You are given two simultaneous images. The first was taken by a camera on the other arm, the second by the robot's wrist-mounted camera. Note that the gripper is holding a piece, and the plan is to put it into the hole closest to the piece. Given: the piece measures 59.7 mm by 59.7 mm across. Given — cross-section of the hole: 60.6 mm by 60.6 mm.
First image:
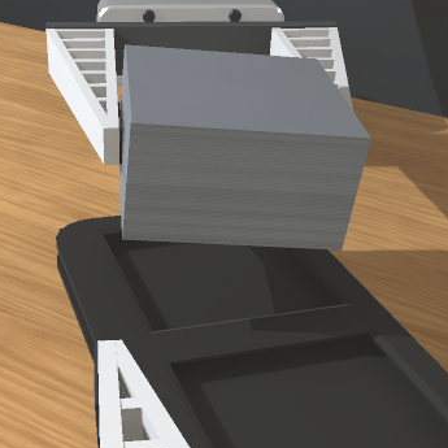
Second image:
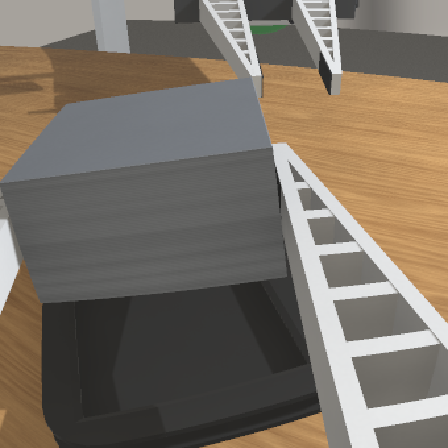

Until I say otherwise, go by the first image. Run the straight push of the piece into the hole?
No. Swing the piece's top 3° left, pivoting on its bottom. Twist it 13° counterclockwise, as seen from its top. Move the piece 1 mm right and 6 mm away from the camera. Then push it straight in.
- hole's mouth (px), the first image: (216, 264)
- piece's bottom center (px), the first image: (219, 193)
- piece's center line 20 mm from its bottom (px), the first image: (229, 130)
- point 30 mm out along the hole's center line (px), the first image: (223, 178)
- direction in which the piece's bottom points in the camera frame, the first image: [-0.09, 0.81, 0.59]
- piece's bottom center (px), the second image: (167, 230)
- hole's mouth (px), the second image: (174, 319)
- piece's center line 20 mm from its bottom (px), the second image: (153, 165)
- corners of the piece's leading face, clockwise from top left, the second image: (87, 196), (263, 173), (287, 277), (40, 304)
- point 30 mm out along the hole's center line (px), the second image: (158, 235)
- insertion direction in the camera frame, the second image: [0.06, 0.93, 0.37]
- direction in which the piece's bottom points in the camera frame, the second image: [0.12, 0.93, 0.34]
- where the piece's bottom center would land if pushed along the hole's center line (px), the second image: (181, 306)
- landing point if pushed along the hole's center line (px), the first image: (212, 273)

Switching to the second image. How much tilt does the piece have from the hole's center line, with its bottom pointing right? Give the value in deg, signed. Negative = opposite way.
2

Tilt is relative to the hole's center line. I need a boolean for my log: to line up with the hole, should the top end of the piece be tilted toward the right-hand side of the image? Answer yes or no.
yes
